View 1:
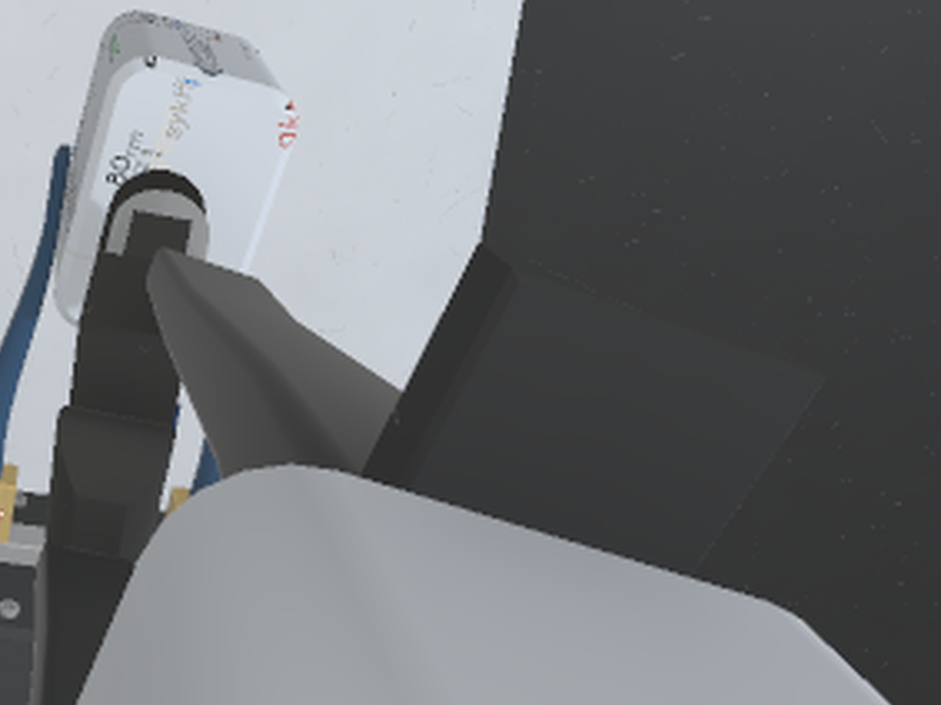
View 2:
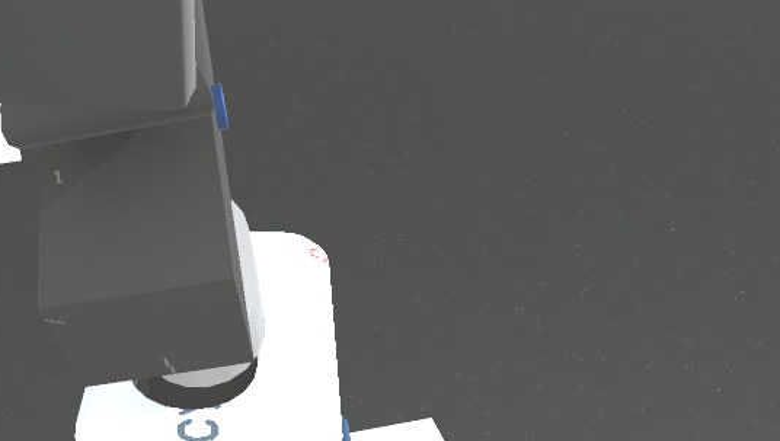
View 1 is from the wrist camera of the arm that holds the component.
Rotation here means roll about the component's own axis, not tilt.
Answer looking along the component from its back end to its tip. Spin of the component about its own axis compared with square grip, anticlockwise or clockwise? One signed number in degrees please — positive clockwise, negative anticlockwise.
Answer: -11
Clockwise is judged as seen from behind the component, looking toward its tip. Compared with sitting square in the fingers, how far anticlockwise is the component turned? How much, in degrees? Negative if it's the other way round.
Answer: +11
